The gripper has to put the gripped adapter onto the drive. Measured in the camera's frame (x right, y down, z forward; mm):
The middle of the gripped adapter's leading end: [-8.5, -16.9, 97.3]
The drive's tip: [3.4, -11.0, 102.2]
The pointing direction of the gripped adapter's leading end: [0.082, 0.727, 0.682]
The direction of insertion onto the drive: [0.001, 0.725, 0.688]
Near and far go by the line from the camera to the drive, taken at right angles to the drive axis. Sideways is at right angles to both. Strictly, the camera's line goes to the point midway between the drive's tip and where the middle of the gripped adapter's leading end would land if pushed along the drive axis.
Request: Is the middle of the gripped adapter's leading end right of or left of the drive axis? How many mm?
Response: left, 11.8 mm
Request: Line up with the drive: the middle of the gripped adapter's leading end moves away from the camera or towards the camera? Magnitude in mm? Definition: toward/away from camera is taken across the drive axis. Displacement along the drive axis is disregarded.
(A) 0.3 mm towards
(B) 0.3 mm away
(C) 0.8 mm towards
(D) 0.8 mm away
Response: C
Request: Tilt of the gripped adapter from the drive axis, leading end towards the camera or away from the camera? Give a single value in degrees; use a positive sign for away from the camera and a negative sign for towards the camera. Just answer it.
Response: -0.5
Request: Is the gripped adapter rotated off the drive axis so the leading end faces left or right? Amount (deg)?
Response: right, 4.7°
